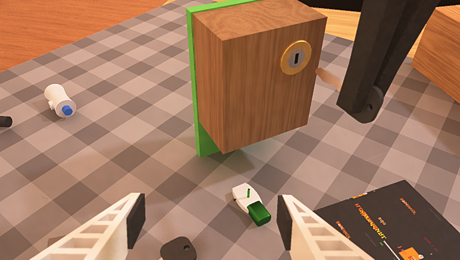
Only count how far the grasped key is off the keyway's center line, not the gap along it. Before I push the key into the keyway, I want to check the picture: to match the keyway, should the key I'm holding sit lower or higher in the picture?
lower
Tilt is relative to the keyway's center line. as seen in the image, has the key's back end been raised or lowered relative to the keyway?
it's been raised.
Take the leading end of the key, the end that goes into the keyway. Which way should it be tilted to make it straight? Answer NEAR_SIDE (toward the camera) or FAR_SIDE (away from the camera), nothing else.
FAR_SIDE
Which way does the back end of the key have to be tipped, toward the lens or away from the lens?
Toward the lens
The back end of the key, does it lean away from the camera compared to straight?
Yes
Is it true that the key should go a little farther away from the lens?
No
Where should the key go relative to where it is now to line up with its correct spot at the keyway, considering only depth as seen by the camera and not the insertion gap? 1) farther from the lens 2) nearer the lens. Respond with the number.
2
